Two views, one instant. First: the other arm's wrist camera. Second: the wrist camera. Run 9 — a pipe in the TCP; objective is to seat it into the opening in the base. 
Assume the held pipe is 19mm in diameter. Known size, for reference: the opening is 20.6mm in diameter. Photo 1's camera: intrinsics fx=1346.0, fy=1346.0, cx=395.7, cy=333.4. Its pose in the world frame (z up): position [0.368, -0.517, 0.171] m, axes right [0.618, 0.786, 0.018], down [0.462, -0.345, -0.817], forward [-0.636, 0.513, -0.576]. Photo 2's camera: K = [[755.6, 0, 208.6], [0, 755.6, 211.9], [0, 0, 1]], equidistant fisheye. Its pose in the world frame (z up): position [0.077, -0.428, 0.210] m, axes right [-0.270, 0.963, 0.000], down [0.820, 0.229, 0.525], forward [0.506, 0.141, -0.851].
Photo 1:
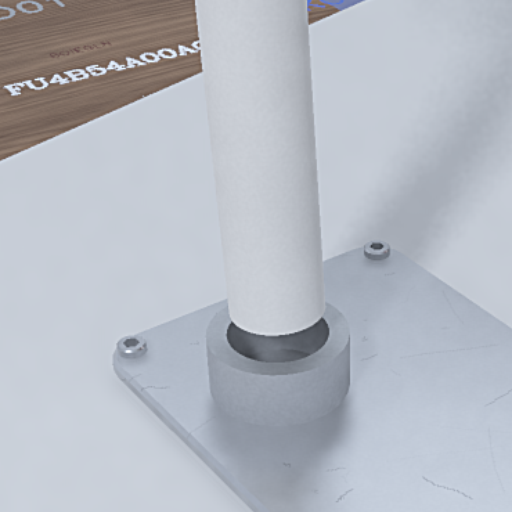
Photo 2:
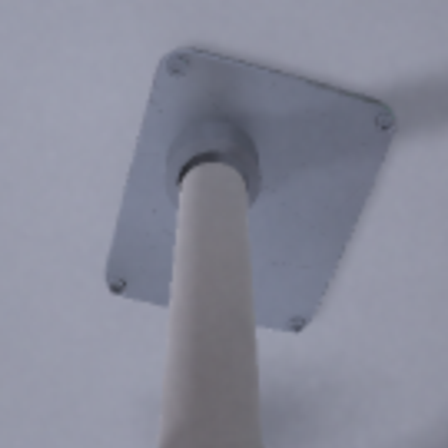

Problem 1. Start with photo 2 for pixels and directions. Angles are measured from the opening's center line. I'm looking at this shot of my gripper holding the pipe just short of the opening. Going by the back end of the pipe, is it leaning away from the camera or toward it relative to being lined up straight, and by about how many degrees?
Toward the camera, 2°
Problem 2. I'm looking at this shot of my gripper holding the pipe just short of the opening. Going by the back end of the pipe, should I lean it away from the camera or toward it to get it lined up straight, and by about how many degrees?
Away from the camera, 2°
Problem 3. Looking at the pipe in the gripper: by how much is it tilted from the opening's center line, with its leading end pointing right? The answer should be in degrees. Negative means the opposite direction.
1
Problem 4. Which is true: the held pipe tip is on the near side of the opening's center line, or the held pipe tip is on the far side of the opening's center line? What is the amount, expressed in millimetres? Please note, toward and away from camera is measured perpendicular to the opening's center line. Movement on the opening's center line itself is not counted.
0.0 mm
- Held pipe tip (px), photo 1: (277, 308)
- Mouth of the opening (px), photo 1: (278, 332)
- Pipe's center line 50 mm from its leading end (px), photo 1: (257, 71)
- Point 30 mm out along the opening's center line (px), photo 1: (272, 201)
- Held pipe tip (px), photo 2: (213, 192)
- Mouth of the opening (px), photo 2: (212, 182)
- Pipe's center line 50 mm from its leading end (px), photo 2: (212, 292)
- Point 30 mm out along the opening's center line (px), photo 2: (213, 238)
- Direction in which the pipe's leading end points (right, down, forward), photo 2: [0.01, -0.49, 0.87]
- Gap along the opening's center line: 5.7 mm
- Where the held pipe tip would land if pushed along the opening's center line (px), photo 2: (213, 182)
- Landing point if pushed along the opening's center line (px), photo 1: (278, 332)
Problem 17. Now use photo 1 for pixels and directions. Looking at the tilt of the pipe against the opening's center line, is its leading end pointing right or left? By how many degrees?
Right, 2°
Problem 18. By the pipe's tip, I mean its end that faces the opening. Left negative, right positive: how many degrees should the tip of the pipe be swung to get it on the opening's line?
-2°
